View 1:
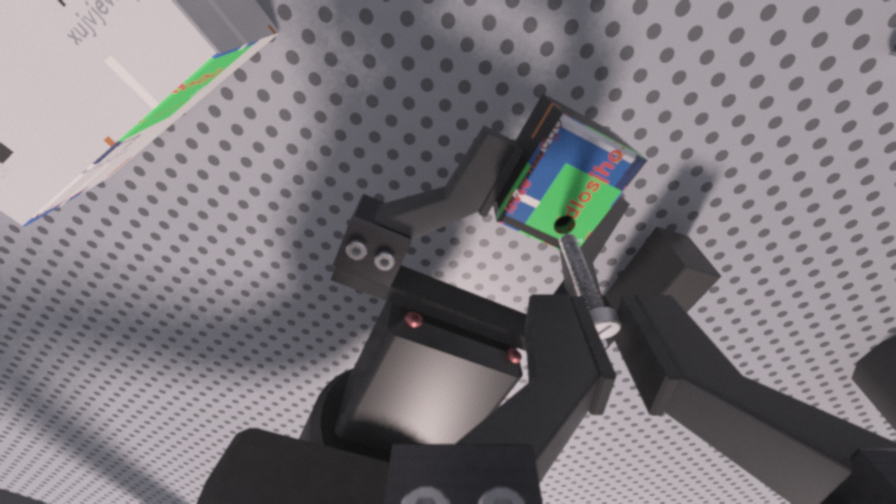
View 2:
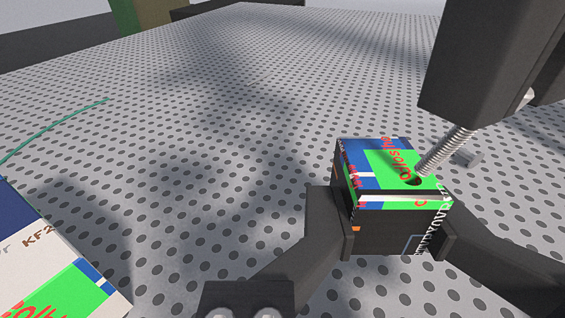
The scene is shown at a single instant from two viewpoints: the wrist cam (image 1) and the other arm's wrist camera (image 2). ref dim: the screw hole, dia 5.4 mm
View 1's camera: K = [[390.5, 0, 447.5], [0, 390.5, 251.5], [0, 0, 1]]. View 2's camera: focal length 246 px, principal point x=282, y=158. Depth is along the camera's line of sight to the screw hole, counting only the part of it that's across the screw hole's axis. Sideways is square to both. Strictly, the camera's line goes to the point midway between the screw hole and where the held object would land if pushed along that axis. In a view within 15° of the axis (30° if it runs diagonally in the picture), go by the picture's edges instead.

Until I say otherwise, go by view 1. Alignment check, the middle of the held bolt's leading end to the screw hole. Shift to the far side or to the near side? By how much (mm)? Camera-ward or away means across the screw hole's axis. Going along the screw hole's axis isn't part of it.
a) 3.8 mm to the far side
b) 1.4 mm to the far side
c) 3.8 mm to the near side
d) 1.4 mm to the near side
d
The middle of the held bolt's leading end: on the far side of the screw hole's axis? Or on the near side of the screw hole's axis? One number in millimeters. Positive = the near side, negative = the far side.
-1.4
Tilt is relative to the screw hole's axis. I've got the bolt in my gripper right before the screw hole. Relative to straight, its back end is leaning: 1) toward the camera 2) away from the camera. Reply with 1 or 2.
2
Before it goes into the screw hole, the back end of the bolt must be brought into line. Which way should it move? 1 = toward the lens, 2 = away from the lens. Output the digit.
1
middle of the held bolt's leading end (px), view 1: x=567, y=238
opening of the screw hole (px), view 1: x=564, y=225
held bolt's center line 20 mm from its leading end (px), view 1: x=594, y=310
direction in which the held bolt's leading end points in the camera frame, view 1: [-0.08, -0.76, 0.65]
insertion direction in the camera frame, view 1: [0.01, -0.54, 0.84]
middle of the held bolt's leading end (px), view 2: x=420, y=171
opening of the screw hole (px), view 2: x=410, y=178
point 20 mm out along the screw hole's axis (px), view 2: x=440, y=106
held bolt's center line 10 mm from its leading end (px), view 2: x=450, y=143
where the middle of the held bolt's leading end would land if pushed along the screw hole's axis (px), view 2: x=415, y=182
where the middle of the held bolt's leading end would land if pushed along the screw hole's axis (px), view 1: x=563, y=230
